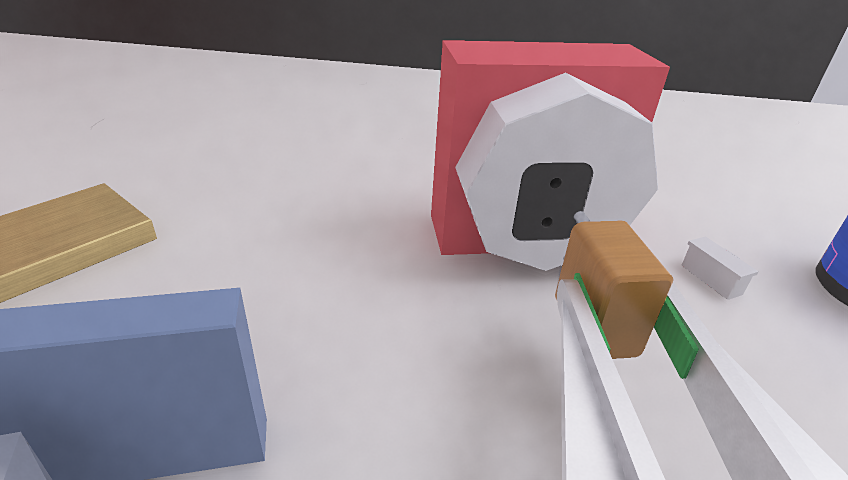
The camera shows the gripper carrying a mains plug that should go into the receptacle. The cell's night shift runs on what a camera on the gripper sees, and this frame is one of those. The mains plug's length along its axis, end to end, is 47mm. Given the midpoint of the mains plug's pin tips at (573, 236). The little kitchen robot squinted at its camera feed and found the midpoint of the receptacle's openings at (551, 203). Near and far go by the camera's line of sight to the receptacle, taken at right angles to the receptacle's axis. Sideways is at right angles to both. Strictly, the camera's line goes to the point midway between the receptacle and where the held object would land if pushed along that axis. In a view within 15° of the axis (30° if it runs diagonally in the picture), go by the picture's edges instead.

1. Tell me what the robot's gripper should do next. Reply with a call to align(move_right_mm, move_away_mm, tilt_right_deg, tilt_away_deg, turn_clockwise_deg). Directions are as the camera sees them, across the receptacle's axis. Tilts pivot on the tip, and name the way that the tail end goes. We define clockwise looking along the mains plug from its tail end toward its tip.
align(0.0, -0.1, 0, 0, 0)
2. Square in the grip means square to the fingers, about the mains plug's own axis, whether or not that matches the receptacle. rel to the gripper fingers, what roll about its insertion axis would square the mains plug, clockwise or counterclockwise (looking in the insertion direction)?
counterclockwise
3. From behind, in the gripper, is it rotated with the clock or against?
with
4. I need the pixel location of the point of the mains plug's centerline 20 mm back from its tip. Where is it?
(594, 269)
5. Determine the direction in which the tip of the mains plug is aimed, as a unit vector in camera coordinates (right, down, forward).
[-0.13, -0.57, 0.81]
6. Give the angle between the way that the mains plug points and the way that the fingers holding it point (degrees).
7.4°
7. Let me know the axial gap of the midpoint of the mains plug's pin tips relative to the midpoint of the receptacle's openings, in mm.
24.7 mm
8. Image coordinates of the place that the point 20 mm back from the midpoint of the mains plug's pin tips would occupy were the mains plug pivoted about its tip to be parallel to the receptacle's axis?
(594, 269)
